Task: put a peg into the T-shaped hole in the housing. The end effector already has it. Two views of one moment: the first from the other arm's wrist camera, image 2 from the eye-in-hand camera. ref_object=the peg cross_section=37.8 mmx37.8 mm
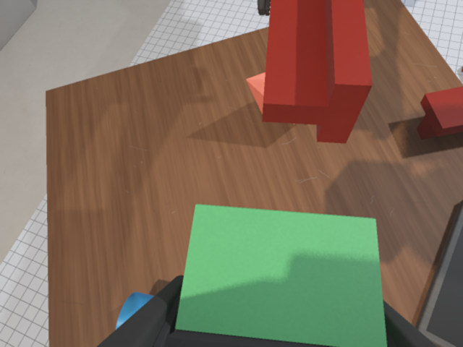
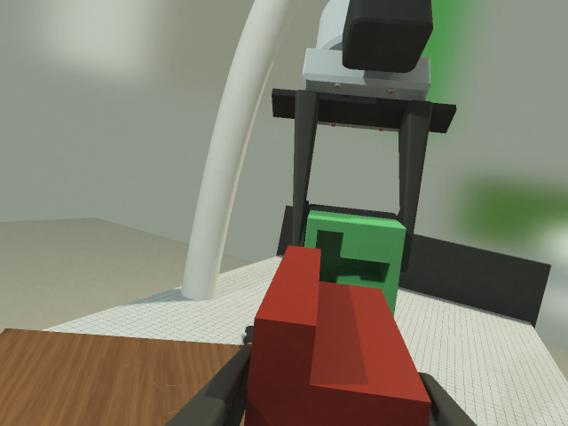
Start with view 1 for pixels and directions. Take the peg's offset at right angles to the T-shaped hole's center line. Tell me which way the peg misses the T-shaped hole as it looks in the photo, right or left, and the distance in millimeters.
Right, 10.6 millimeters
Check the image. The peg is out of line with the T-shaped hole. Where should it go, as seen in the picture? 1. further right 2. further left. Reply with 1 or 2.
2
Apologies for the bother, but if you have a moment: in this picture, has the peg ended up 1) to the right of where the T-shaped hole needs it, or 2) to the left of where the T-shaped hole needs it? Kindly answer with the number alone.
1
